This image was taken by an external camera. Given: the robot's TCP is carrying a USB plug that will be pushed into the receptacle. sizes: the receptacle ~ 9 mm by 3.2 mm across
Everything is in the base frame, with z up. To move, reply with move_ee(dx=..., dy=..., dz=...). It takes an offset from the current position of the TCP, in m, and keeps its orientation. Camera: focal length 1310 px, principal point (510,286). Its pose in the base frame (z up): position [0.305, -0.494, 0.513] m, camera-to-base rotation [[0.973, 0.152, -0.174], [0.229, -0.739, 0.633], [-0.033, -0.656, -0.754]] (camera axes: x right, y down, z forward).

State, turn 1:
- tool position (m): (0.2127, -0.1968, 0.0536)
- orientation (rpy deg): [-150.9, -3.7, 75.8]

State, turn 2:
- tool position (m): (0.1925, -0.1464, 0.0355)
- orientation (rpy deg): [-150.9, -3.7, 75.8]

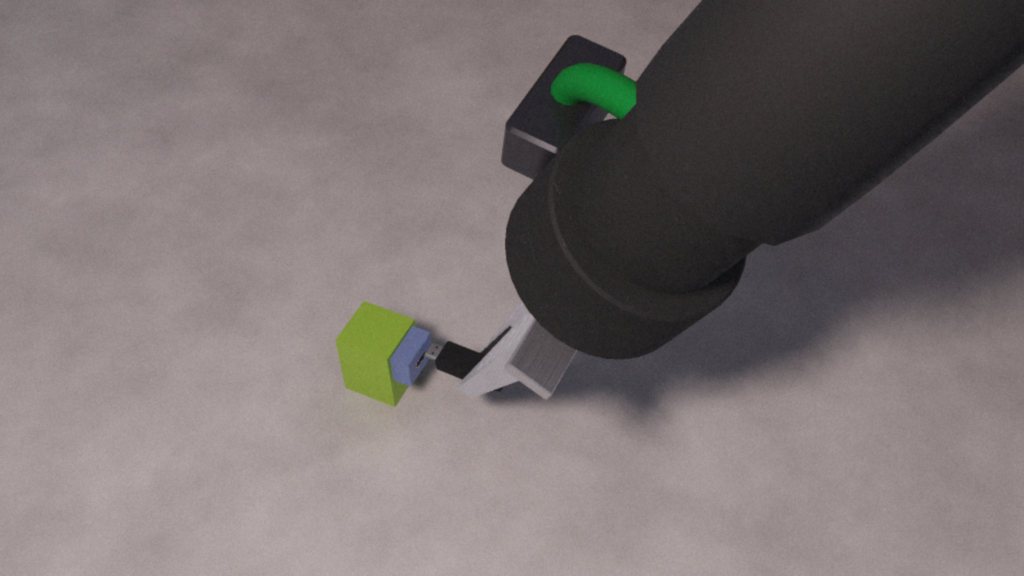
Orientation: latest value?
[-150.9, -3.7, 75.8]
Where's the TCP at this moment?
(0.1925, -0.1464, 0.0355)
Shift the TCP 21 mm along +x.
move_ee(dx=0.0210, dy=0.0000, dz=0.0000)
